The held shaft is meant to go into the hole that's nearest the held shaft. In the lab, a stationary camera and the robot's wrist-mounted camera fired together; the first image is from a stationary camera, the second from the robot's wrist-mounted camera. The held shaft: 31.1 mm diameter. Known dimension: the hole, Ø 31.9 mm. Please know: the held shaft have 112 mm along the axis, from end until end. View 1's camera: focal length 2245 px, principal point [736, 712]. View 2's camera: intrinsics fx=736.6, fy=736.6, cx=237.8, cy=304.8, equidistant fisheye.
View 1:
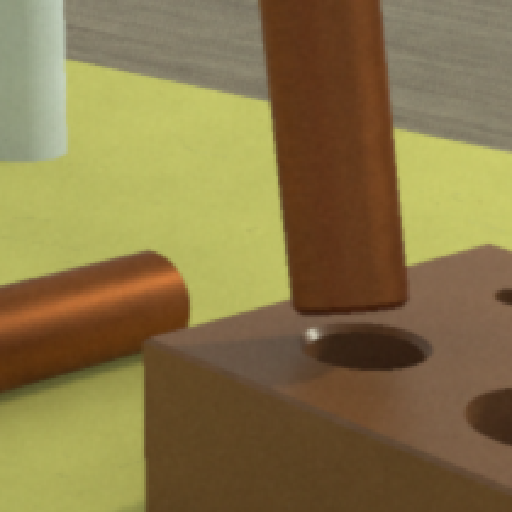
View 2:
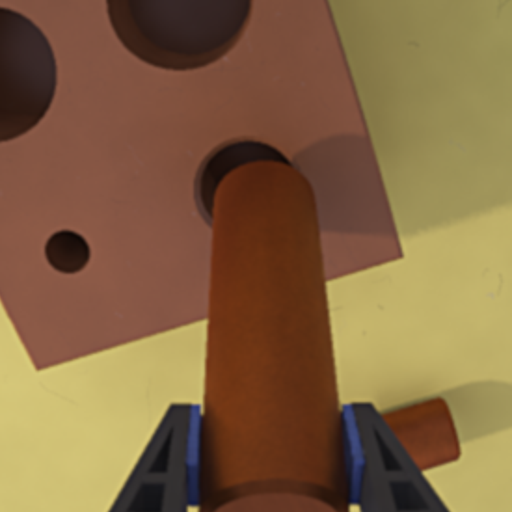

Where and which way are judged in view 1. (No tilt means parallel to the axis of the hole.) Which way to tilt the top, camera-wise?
Toward the camera.
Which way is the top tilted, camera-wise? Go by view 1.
Away from the camera.
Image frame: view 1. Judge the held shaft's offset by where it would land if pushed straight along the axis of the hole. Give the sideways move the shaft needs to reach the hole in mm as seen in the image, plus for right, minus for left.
+4 mm
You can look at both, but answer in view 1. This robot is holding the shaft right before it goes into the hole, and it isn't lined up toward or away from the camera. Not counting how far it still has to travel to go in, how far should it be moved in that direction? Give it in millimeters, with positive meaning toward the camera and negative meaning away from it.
-2 mm
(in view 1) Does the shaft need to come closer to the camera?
No.
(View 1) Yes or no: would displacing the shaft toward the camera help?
No
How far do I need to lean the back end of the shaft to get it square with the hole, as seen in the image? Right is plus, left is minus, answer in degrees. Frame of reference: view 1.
8°
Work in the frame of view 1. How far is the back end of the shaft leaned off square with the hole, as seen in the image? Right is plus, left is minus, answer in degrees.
-8°
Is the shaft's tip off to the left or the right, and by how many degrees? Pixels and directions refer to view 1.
The right, 8°
